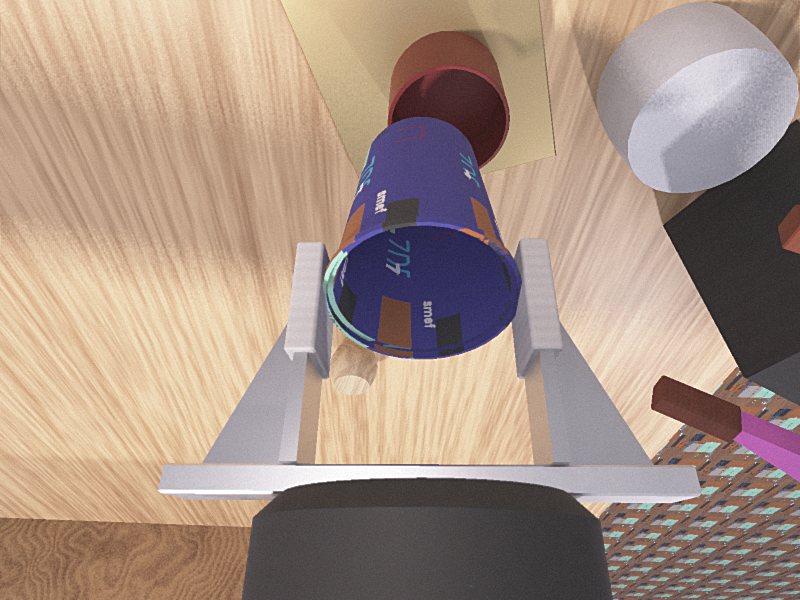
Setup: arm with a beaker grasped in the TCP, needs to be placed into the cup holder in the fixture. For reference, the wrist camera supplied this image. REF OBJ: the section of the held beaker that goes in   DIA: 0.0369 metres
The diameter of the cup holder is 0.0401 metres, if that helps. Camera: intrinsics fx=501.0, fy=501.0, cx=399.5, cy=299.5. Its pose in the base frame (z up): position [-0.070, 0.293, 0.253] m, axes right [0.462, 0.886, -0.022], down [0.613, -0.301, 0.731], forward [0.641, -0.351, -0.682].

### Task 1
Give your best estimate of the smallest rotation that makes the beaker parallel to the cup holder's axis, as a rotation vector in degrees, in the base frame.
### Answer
[0, 0, 0]
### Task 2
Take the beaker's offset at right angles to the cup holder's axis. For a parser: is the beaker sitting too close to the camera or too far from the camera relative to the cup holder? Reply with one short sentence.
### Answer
It is too far from the camera.
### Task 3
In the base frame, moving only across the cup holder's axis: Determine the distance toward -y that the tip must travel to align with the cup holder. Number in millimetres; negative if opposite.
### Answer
-11.5
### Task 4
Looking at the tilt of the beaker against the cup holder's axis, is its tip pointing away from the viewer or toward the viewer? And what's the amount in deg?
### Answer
0 deg
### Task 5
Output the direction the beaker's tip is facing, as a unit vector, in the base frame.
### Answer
[0.00, 0.00, -1.00]
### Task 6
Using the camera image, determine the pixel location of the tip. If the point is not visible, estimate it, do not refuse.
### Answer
(420, 168)
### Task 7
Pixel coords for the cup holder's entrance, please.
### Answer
(448, 127)
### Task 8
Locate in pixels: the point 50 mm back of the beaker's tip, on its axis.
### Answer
(421, 271)
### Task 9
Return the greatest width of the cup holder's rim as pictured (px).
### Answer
116 px
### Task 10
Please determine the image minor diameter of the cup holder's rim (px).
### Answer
106 px
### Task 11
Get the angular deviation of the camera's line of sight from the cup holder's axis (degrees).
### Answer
28 deg
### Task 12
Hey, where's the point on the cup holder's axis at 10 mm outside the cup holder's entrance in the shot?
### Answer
(449, 141)
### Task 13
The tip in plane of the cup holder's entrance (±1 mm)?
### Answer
No
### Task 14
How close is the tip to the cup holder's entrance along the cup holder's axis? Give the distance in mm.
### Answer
16.5 mm
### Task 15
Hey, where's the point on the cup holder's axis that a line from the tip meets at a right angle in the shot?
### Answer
(450, 152)
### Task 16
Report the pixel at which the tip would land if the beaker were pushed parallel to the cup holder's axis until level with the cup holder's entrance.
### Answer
(420, 143)
